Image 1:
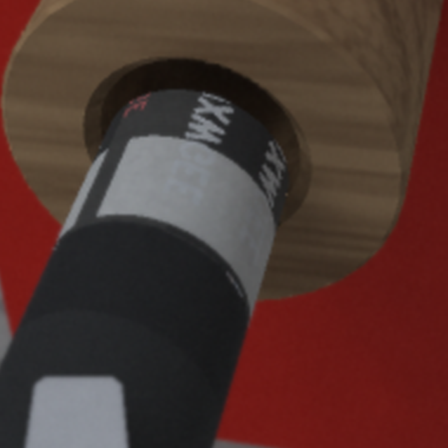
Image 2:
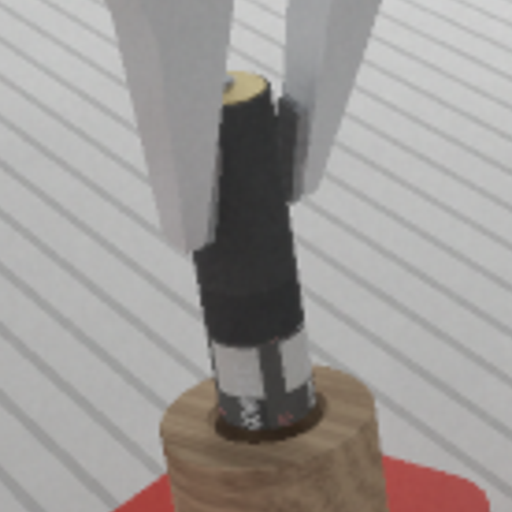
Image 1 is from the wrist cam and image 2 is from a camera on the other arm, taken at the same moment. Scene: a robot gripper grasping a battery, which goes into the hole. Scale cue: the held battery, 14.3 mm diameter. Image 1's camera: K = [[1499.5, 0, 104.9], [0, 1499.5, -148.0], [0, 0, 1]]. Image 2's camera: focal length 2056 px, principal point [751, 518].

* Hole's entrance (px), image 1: [195, 151]
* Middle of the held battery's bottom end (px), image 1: [197, 161]
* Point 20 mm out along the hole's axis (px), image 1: [120, 351]
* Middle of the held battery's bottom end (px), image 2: [268, 407]
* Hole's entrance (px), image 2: [267, 412]
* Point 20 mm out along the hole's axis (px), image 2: [248, 292]
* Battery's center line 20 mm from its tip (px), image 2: [249, 286]
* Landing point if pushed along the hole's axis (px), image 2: [269, 413]
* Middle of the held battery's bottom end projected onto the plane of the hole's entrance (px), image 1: [200, 152]

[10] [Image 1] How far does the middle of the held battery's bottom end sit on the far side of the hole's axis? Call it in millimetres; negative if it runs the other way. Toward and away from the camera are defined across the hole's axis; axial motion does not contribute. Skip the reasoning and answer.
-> -0.1

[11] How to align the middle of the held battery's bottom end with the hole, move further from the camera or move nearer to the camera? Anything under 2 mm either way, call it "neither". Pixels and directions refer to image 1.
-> neither

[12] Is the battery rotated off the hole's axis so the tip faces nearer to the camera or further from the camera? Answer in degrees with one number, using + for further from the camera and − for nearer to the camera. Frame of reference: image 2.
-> 0
